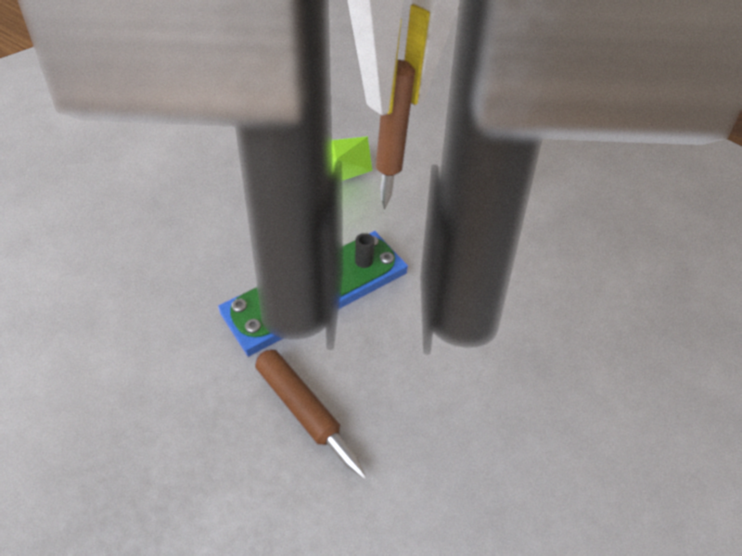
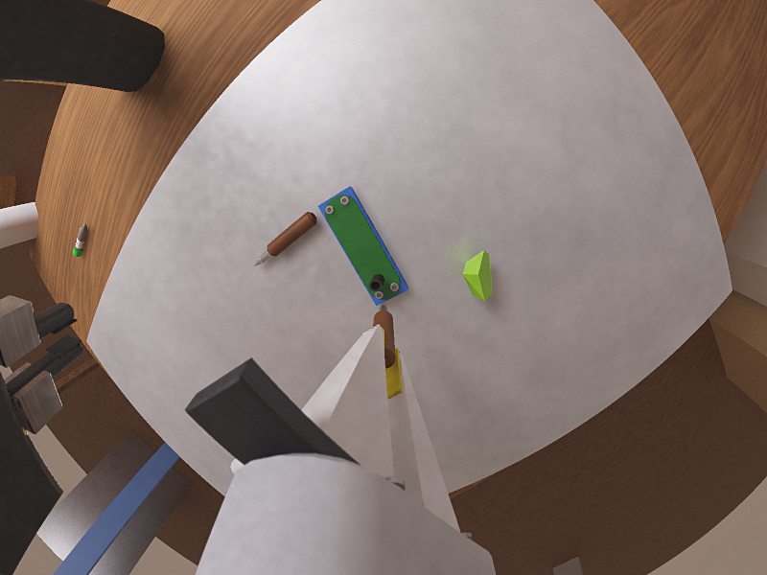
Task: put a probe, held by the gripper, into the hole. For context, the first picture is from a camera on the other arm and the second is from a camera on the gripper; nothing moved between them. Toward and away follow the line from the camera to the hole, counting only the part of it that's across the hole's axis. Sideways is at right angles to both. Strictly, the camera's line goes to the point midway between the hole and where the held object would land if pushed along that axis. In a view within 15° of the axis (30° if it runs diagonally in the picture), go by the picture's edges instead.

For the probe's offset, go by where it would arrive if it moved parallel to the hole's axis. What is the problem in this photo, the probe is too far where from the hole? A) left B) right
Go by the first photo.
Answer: B
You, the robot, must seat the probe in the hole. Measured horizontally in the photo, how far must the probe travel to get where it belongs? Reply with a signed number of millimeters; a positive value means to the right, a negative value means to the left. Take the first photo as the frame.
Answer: -7.2 mm
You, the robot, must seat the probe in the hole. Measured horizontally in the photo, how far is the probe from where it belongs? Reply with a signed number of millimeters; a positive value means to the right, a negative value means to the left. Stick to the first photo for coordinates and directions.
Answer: +7.2 mm
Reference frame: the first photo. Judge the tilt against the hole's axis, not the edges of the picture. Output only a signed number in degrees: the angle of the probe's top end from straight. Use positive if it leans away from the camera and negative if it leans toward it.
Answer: 8
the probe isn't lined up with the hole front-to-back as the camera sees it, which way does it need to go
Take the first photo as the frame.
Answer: forward, toward the camera
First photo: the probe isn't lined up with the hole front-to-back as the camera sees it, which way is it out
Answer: back, away from the camera
